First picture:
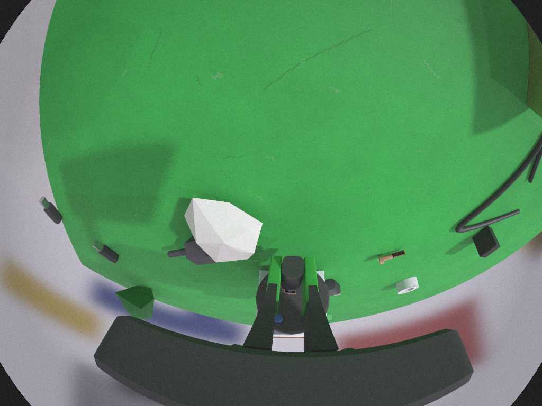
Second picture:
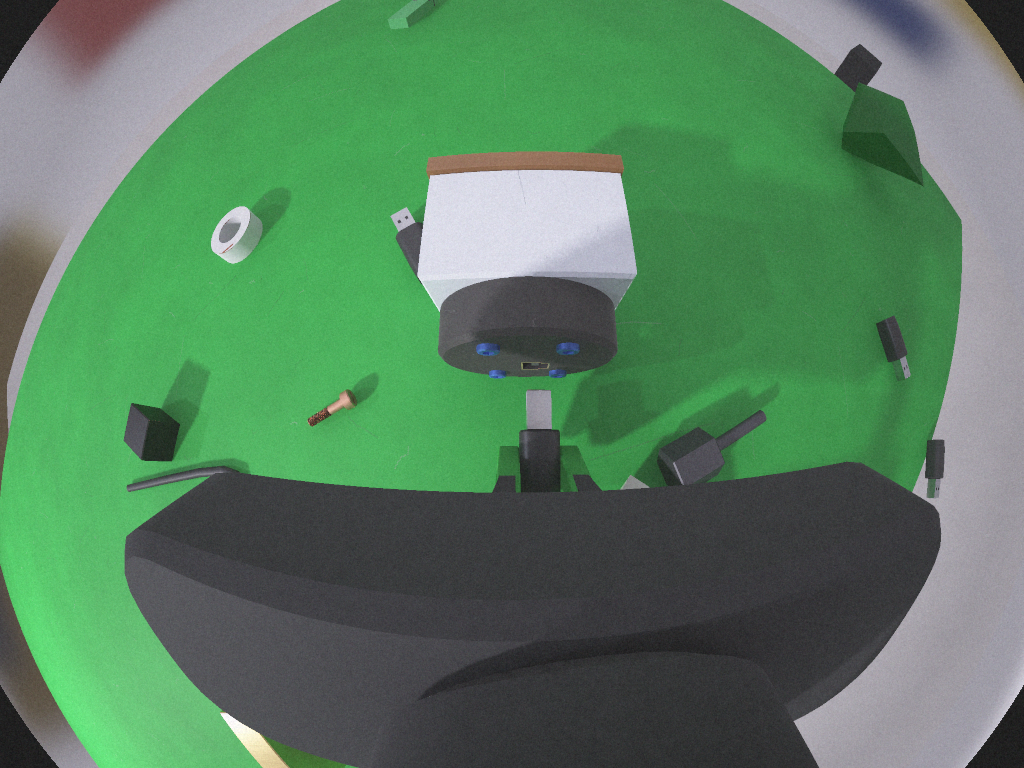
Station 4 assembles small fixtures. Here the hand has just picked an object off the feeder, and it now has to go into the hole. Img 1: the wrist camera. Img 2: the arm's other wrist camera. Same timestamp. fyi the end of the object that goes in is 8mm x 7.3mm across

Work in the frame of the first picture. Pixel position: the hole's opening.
(290, 287)
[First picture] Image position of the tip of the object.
(289, 285)
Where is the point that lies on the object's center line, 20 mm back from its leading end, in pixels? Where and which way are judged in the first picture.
(291, 276)
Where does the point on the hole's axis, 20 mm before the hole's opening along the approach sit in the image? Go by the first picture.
(292, 279)
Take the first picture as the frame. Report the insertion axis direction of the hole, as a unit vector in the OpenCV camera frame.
[0.03, 0.66, 0.75]
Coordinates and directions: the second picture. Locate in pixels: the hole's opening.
(535, 365)
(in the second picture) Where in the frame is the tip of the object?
(538, 391)
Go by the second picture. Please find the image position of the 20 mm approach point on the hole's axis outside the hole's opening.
(535, 429)
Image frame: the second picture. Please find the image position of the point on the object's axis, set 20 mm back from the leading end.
(539, 456)
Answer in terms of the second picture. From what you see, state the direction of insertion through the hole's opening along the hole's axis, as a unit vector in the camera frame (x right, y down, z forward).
[0.00, -0.98, 0.17]
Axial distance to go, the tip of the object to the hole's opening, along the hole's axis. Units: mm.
8.3 mm
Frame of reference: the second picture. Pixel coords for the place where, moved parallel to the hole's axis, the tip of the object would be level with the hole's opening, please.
(538, 365)
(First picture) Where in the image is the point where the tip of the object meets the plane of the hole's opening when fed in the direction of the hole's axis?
(289, 289)
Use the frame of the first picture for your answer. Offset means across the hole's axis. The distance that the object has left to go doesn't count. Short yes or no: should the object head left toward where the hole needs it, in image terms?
No
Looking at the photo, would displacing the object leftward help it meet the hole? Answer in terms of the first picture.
No
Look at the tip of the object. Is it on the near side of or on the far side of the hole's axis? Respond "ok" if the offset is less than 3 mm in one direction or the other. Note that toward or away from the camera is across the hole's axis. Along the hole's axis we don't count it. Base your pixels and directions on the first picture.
ok
